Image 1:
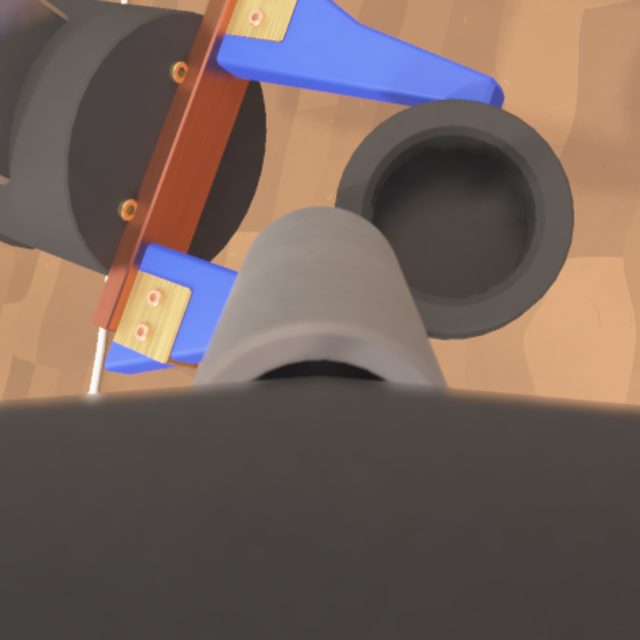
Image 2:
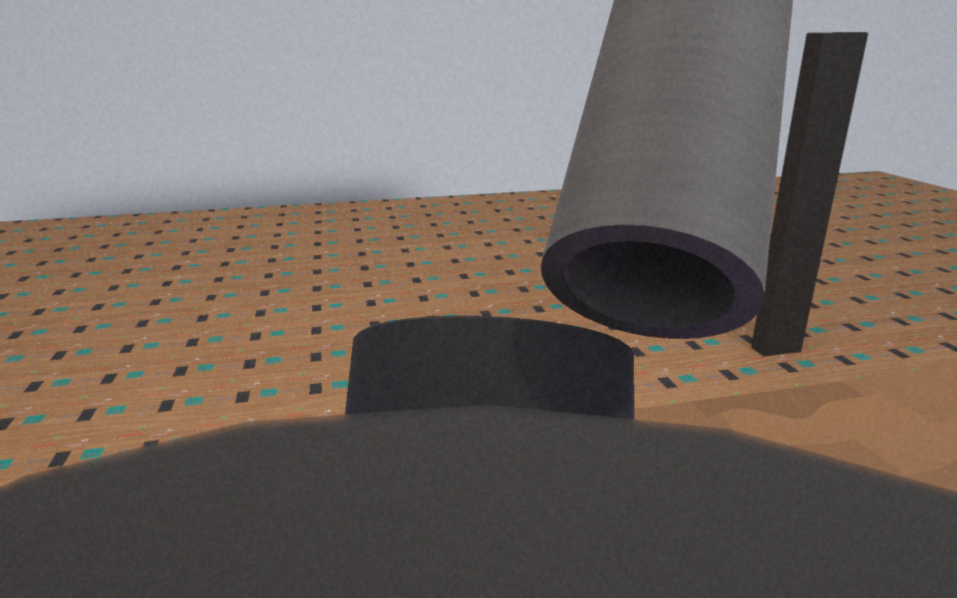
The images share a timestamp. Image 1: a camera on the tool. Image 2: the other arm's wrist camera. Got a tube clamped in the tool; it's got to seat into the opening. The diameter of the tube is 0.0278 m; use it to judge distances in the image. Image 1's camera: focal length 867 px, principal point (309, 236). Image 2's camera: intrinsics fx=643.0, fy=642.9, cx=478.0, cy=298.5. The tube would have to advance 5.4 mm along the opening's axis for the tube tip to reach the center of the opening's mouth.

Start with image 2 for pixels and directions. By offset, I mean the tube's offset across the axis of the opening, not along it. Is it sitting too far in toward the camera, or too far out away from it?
Too far in toward the camera
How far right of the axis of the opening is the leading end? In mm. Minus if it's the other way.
+21.2
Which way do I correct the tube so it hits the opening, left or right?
left
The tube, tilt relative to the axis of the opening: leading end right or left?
left
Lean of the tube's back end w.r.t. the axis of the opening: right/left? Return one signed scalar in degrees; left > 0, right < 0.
-12
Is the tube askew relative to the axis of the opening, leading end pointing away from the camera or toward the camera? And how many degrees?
toward, 11°
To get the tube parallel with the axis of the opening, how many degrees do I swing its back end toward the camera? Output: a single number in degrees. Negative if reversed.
+11
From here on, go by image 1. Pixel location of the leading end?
(320, 285)
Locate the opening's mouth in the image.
(452, 215)
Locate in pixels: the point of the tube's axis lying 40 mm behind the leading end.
(319, 362)
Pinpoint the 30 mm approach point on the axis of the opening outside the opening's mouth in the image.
(464, 193)
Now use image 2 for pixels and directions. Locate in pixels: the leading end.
(646, 288)
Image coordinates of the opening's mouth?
(492, 350)
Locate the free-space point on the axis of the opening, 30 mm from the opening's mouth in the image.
(500, 173)
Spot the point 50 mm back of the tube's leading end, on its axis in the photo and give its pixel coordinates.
(696, 24)
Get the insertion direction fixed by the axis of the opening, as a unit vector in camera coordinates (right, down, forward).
[-0.05, 0.96, -0.28]
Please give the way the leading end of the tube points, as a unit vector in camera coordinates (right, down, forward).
[-0.27, 0.86, -0.43]
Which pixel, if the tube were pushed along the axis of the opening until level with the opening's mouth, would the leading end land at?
(647, 329)
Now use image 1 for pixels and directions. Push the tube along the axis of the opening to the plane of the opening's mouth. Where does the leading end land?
(323, 286)
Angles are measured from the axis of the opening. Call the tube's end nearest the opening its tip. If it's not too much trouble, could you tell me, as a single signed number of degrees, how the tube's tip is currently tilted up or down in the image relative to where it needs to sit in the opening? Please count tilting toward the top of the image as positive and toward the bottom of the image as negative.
+15°
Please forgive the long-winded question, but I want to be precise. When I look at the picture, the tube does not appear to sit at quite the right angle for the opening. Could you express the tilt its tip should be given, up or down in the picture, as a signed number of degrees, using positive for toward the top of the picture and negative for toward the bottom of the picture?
-15°
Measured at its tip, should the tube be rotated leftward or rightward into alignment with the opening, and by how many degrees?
Rightward, 5°
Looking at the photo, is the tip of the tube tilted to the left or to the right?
To the left.
